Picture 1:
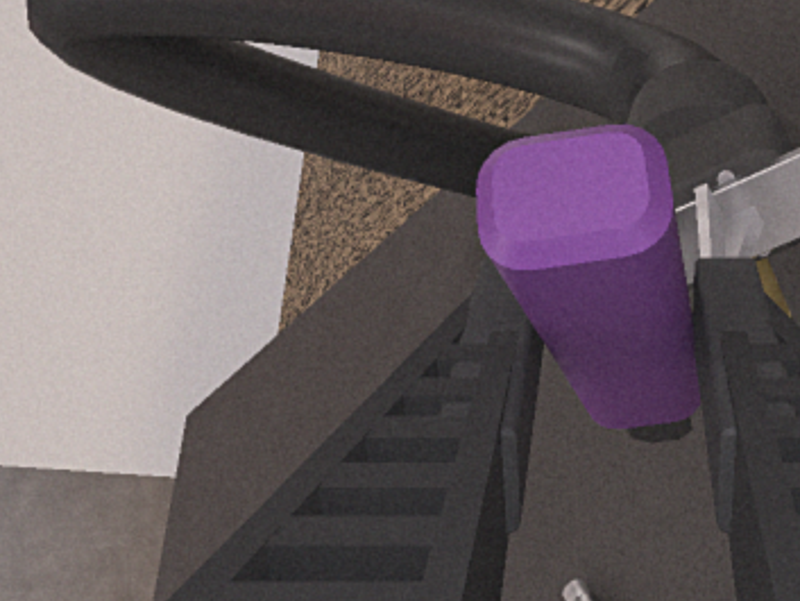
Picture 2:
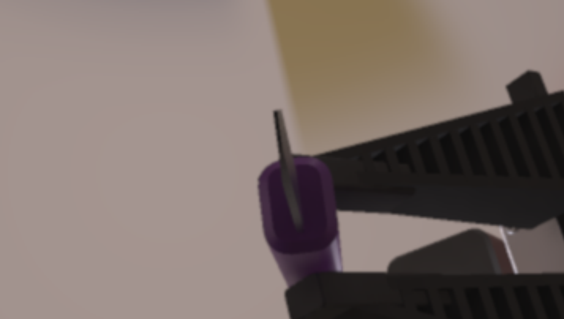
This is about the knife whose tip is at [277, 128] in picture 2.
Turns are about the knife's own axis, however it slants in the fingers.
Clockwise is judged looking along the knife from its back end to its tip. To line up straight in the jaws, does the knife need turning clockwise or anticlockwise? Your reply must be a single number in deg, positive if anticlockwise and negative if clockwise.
-6
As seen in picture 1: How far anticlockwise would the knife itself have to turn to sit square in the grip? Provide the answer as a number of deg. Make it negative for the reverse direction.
-6
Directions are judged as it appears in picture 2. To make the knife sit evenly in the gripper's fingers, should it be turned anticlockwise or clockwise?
Anticlockwise
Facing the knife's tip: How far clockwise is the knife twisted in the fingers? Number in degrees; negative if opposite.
6
